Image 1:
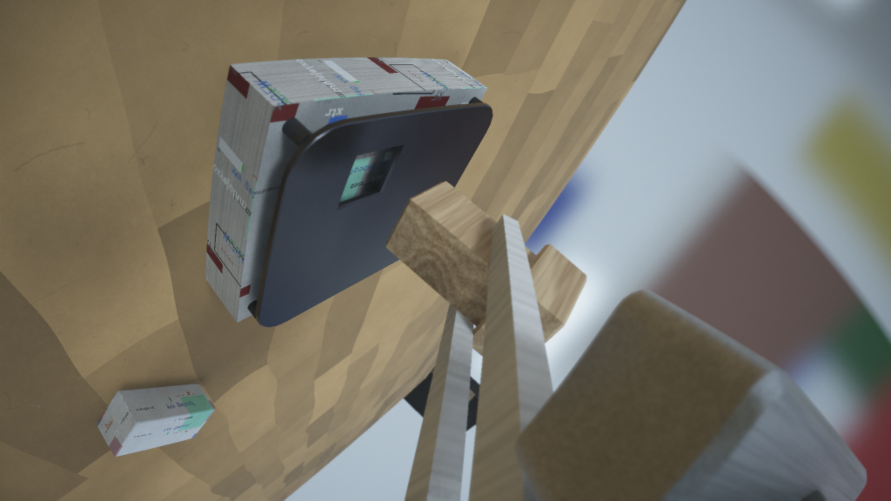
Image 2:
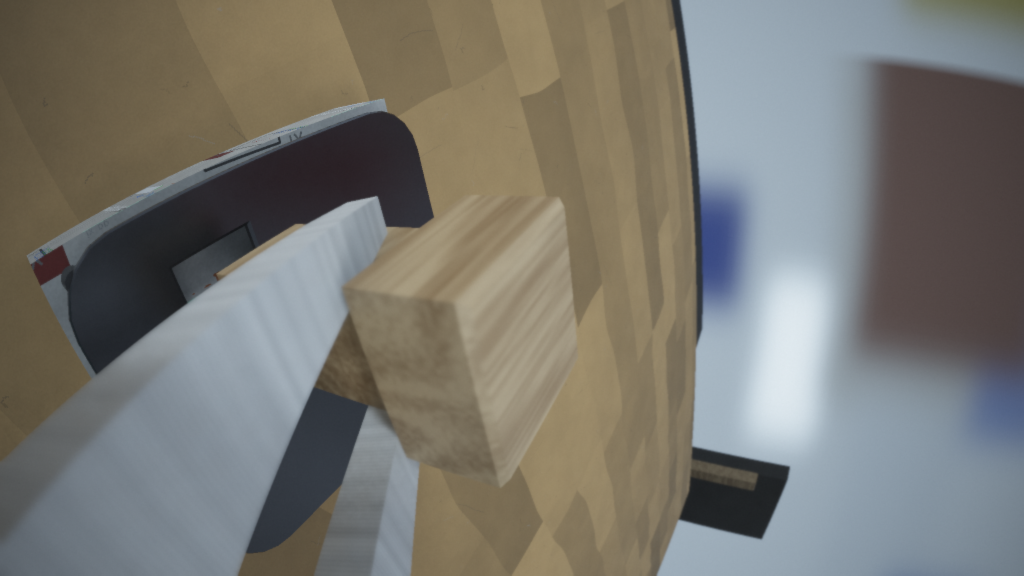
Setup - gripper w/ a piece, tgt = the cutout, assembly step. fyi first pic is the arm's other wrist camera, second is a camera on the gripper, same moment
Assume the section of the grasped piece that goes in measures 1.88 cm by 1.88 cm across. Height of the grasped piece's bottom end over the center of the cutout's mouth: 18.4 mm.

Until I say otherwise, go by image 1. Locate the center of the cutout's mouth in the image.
(370, 176)
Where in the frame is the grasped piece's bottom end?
(413, 211)
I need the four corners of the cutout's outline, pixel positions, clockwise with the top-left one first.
(357, 157), (402, 146), (381, 193), (338, 208)
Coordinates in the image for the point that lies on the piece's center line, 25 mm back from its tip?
(479, 266)
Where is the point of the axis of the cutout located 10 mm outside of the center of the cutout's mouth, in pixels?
(392, 196)
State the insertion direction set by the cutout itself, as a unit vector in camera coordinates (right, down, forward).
[-0.71, -0.66, 0.24]
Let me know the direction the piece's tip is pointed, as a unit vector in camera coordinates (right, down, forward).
[-0.75, -0.64, 0.15]
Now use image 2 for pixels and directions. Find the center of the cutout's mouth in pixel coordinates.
(229, 287)
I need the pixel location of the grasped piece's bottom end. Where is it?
(272, 293)
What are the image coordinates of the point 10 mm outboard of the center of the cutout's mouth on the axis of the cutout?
(250, 293)
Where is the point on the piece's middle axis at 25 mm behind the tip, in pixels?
(372, 312)
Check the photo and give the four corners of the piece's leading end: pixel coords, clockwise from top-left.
(220, 275), (290, 231), (318, 308), (257, 358)
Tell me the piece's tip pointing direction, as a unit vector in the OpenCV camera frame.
[-0.89, -0.10, 0.43]
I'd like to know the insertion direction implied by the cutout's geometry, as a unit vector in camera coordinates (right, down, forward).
[-0.85, -0.13, 0.51]
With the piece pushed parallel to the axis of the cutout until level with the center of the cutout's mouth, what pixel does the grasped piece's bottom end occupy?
(229, 282)
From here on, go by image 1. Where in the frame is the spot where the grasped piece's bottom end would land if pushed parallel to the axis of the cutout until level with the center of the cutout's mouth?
(372, 174)
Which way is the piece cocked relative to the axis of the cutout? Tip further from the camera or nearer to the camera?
nearer
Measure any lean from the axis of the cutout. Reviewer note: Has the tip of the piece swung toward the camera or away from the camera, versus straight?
The tip has swung 5° toward the camera.
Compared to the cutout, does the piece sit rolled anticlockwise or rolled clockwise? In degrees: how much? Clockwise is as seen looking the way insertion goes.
0°
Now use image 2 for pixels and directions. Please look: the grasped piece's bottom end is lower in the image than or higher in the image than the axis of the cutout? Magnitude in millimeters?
1.1 mm higher
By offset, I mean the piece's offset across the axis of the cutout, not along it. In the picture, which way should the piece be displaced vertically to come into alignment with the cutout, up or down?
Down
